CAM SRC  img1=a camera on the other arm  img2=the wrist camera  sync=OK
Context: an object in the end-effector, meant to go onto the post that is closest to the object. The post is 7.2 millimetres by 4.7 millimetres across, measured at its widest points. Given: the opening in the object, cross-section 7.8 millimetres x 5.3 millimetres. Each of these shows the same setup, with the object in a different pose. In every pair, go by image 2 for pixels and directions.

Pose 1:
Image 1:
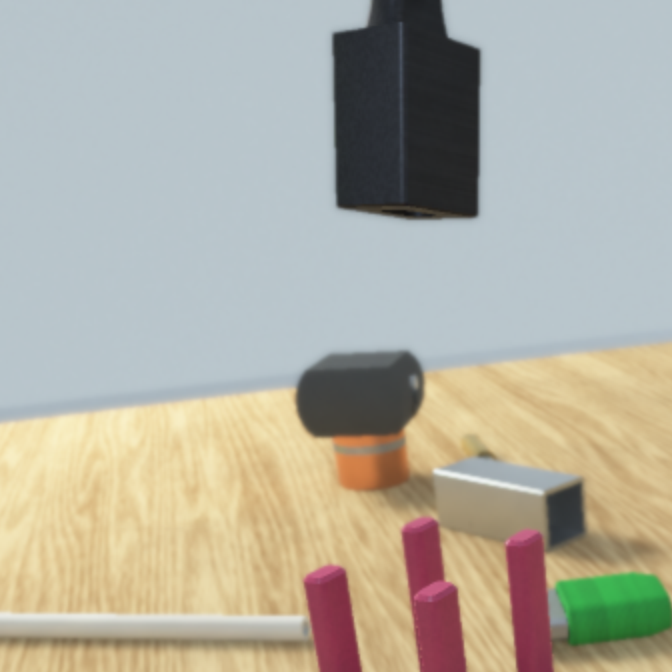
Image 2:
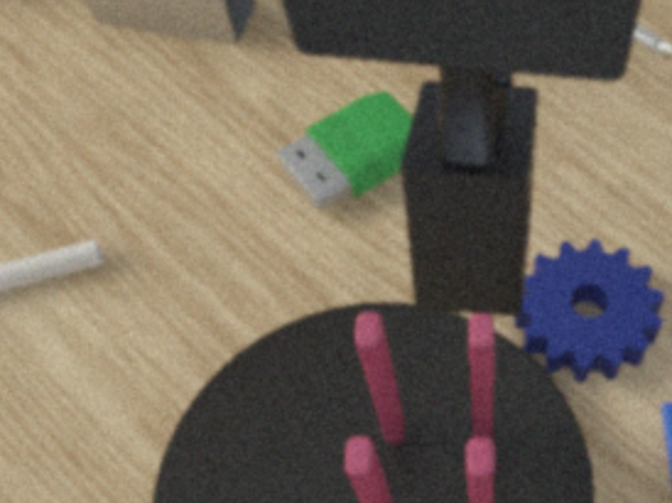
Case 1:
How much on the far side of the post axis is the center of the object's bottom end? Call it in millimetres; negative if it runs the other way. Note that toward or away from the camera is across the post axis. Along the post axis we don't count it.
5

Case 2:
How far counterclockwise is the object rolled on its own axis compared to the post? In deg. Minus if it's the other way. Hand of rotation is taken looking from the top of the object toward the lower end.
-5.8

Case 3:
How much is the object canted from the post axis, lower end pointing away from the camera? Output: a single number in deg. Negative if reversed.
-11.4

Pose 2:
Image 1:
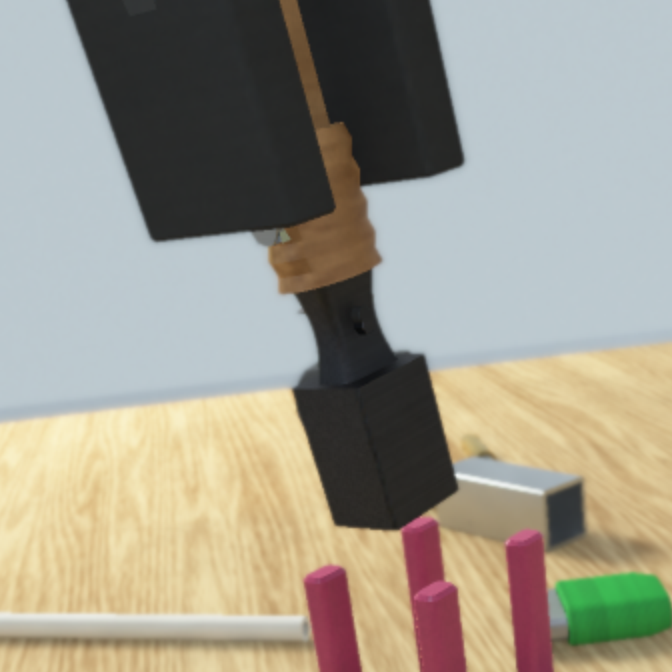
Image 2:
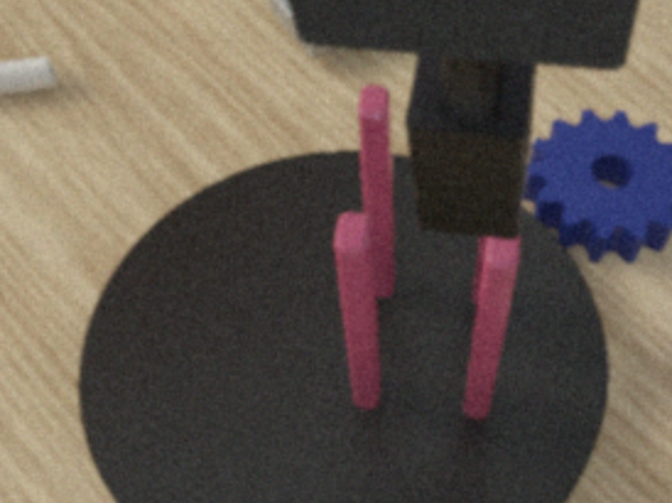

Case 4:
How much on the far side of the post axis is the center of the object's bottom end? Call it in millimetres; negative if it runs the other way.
-1

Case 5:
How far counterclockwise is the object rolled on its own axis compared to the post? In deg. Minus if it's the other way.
-4.1

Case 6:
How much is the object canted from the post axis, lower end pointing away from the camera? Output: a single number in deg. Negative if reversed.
7.2

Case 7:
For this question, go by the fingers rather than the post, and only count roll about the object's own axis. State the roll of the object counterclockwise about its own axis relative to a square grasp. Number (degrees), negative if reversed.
-1.5

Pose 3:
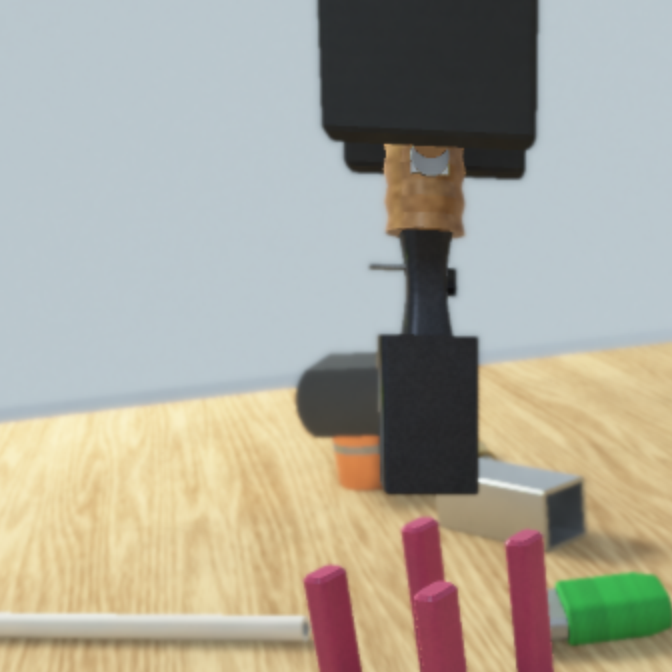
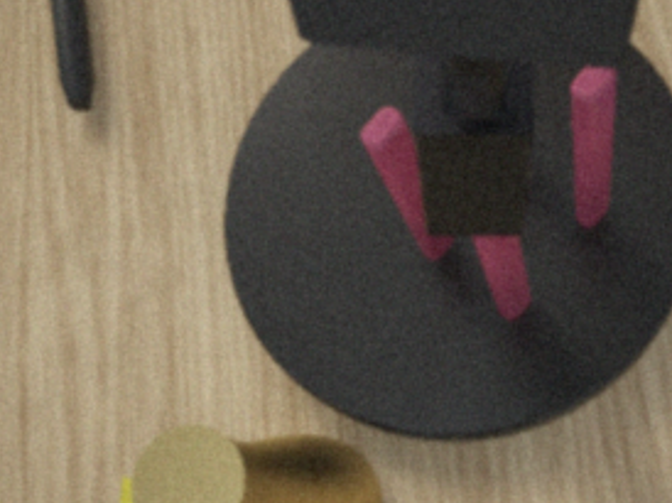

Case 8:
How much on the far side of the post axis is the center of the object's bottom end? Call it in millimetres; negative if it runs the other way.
-5

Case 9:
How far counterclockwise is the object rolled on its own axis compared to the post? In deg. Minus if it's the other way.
40.6

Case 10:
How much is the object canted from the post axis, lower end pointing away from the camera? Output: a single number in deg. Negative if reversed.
-7.2

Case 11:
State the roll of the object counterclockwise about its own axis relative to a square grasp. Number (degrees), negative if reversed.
6.3
